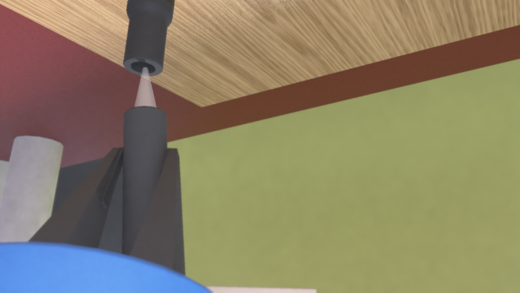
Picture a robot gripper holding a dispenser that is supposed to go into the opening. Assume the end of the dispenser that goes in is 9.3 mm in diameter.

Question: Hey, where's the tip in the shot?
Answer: (145, 68)
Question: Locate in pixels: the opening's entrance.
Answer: (143, 67)
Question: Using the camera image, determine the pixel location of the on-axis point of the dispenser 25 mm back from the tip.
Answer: (145, 125)
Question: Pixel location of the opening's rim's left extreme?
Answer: (130, 65)
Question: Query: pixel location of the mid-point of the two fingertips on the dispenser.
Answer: (147, 150)
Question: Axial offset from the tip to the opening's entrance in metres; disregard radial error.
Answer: 0.0014 m
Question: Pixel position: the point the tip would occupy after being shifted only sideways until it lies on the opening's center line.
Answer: (142, 70)
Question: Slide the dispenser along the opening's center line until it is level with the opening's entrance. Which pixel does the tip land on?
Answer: (145, 65)
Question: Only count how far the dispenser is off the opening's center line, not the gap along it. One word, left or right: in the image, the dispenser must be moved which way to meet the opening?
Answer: left
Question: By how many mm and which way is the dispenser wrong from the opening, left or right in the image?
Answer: 0.9 mm right
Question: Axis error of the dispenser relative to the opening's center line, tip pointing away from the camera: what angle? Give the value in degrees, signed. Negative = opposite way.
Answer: 2
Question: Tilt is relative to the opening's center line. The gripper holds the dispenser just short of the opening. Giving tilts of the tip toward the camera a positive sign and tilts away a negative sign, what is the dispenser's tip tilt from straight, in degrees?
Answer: -2°
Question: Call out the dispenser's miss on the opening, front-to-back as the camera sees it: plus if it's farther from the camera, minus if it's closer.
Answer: -2.6 mm
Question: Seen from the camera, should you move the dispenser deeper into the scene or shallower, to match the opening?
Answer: Deeper
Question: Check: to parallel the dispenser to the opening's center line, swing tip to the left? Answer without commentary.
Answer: no
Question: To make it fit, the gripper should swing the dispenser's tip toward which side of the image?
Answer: Right
